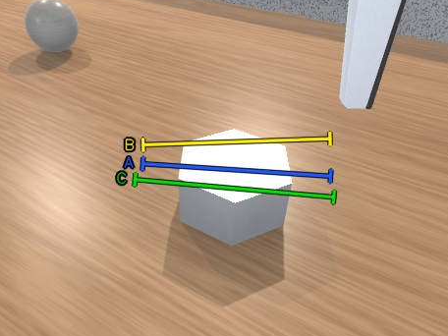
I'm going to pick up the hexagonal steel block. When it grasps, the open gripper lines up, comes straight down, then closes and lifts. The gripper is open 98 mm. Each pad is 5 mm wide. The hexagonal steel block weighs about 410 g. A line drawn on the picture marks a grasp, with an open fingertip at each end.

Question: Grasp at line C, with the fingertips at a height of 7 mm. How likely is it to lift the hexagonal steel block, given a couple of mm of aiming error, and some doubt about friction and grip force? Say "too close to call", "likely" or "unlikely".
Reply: likely
